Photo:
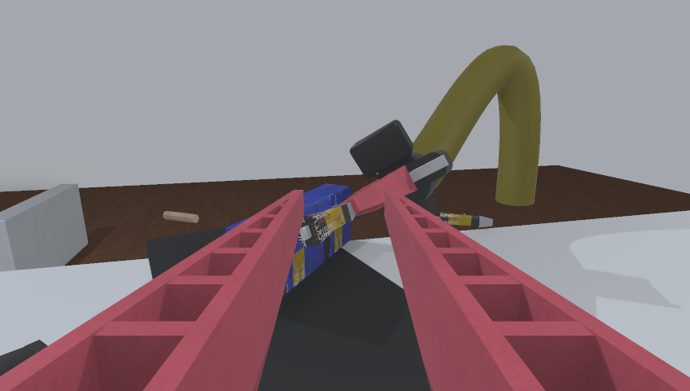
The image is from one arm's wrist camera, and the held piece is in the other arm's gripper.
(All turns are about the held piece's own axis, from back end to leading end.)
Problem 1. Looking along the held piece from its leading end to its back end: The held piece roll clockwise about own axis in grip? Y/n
Yes
